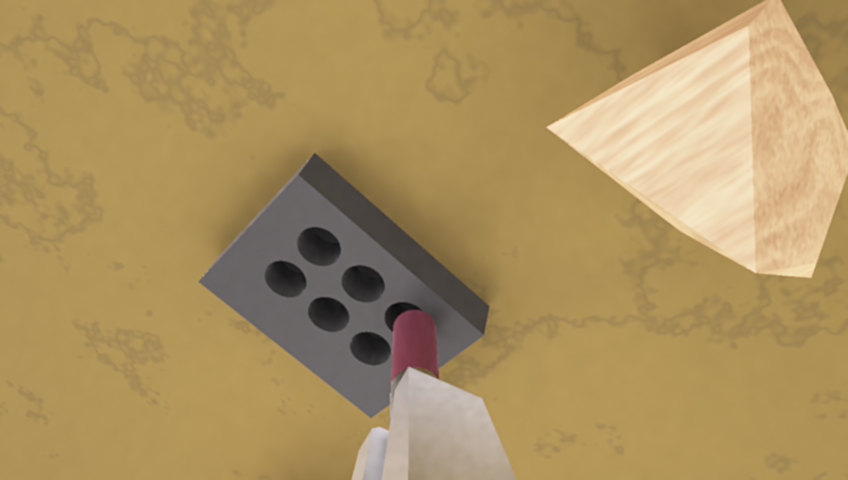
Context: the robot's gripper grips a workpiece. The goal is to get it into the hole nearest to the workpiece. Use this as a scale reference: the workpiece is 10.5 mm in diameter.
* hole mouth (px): (405, 320)
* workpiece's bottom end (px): (414, 327)
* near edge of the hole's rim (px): (411, 303)
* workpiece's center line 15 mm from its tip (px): (415, 360)
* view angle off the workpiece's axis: 30 degrees
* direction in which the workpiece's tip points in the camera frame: [-0.02, -0.39, 0.92]
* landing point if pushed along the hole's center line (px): (415, 324)
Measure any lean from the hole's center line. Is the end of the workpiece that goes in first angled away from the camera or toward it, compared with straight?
away
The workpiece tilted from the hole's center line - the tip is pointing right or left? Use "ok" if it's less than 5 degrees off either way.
left
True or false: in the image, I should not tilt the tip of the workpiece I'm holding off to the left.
True
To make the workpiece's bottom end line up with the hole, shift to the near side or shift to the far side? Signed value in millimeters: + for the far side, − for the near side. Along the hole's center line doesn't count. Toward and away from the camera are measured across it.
-0.4
